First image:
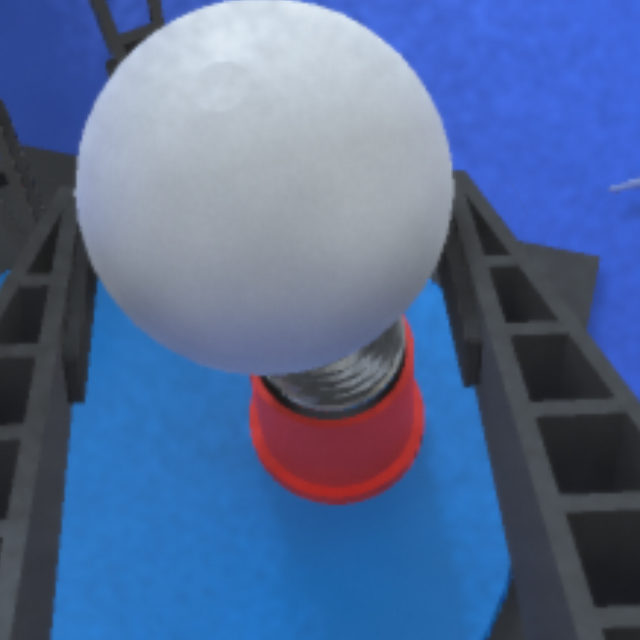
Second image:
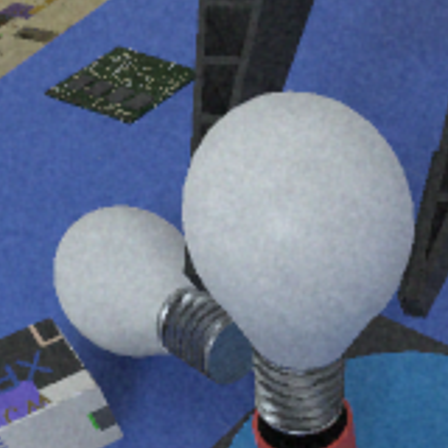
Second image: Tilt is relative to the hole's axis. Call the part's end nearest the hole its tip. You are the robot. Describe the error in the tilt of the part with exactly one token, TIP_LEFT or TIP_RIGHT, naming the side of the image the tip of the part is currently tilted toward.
TIP_LEFT
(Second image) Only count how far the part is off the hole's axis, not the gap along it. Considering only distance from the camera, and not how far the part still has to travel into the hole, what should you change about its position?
Move it closer to the camera
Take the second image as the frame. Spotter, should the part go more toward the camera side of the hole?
Yes
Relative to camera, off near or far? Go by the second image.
Far
